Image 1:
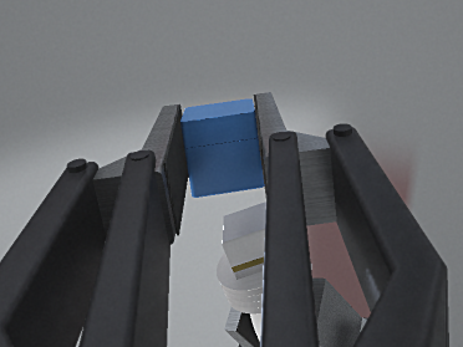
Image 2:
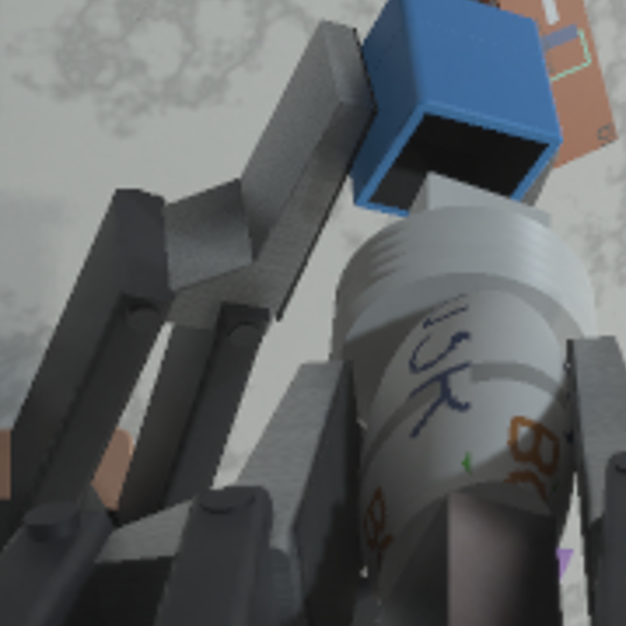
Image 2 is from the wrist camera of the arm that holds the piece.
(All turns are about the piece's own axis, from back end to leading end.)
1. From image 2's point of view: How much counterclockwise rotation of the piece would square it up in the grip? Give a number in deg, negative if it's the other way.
28
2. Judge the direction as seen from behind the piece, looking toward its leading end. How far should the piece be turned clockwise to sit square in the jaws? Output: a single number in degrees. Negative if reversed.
-28
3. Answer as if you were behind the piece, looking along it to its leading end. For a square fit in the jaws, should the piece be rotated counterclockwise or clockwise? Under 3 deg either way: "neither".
Counterclockwise
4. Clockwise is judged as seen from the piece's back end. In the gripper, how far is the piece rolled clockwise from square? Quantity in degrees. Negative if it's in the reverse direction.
28
